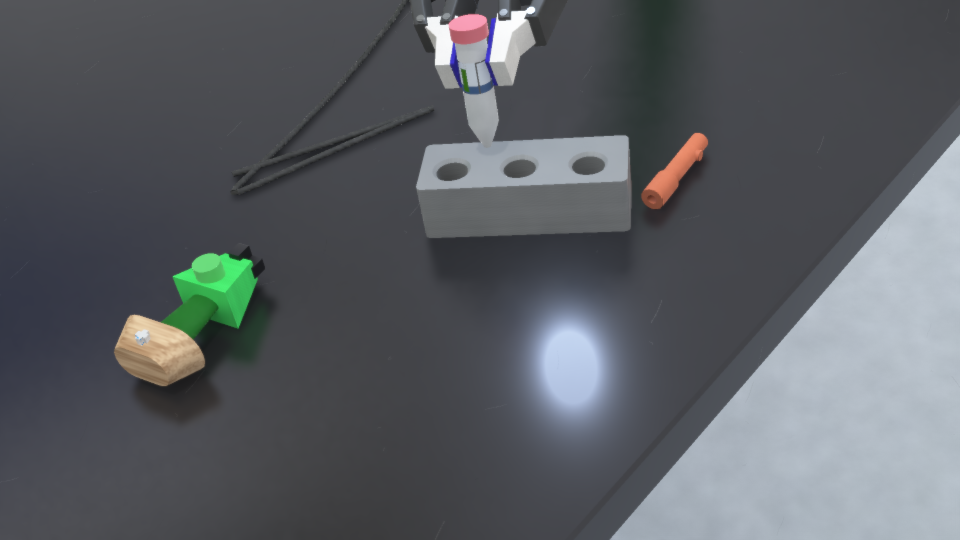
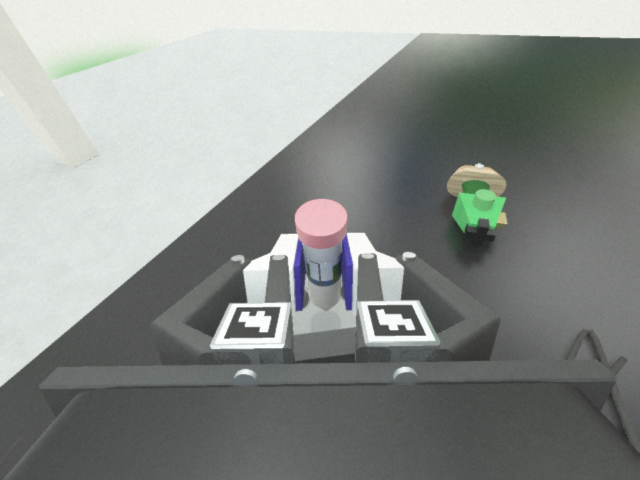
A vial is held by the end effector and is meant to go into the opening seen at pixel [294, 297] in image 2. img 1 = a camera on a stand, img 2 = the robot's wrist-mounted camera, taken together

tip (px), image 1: (487, 145)
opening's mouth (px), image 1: (519, 166)
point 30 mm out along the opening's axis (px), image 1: (513, 121)
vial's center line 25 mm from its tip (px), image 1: (481, 106)
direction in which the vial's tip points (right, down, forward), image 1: [0.15, 0.81, 0.57]
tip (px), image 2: (325, 307)
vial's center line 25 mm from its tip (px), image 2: (324, 284)
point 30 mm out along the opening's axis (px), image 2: (287, 266)
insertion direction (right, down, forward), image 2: [0.07, 0.71, 0.70]
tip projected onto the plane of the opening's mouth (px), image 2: (326, 312)
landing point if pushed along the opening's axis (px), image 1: (488, 153)
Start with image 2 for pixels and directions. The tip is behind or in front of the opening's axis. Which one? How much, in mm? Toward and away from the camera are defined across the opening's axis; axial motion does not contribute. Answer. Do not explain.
14.8 mm in front
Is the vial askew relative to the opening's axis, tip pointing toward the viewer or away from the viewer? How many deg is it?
5° away
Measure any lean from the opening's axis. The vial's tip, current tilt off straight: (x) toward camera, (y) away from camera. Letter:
y
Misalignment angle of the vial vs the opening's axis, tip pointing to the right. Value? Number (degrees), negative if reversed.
-1
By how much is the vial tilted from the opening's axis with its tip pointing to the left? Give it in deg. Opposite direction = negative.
1
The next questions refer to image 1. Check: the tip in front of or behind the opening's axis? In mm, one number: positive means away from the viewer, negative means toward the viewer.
16.7
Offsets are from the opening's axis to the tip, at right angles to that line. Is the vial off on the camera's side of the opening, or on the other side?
the other side
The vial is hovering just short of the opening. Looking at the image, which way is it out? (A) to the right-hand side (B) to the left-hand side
B
